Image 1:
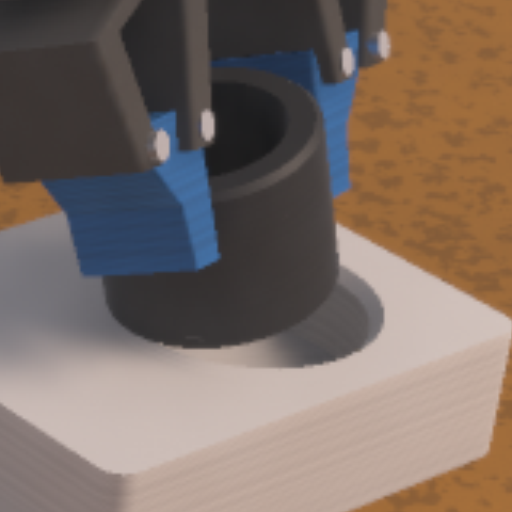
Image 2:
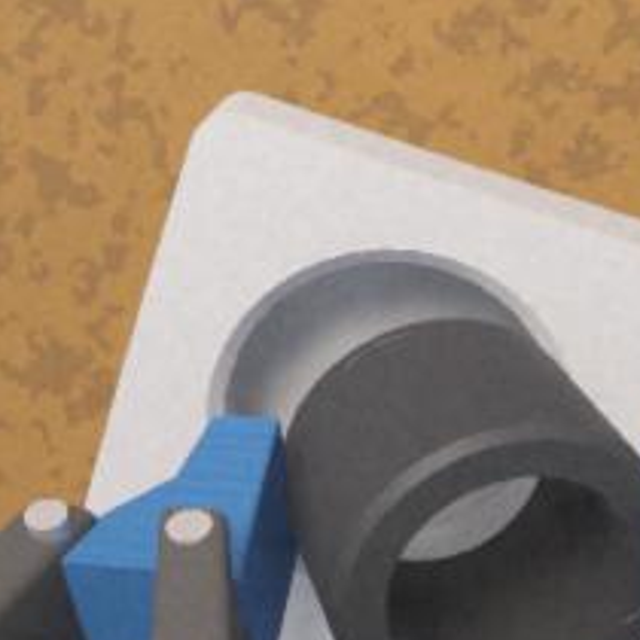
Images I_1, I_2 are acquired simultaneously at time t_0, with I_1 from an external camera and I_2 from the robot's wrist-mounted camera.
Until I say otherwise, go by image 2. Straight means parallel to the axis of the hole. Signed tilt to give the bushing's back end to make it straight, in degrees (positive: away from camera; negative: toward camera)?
-9°
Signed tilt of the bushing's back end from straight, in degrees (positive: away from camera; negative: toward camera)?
+9°
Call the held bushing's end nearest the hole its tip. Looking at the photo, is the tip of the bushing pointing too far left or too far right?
It's pointing too far left.
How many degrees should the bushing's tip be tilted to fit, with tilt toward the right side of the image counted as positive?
13°
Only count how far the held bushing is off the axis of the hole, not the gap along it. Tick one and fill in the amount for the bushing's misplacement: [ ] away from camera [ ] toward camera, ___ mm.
Away from camera, 2.8 mm
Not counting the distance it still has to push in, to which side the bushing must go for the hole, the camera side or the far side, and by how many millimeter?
To the camera side, 2.8 mm.
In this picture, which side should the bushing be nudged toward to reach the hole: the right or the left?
It should be nudged toward the left.
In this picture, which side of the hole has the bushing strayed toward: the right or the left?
It has strayed toward the right.
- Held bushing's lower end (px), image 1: [221, 277]
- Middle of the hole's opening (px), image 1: [244, 299]
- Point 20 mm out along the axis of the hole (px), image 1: [261, 188]
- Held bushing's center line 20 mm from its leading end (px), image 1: [207, 173]
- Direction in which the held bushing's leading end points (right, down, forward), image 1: [0.19, 0.73, 0.66]
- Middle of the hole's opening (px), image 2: [391, 430]
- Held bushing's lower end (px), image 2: [435, 463]
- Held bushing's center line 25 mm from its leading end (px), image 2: [504, 575]
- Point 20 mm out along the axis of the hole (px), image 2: [394, 492]
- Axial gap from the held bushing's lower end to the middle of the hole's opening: 5.3 mm
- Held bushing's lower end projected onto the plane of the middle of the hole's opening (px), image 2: [433, 448]
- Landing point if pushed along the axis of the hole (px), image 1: [216, 306]
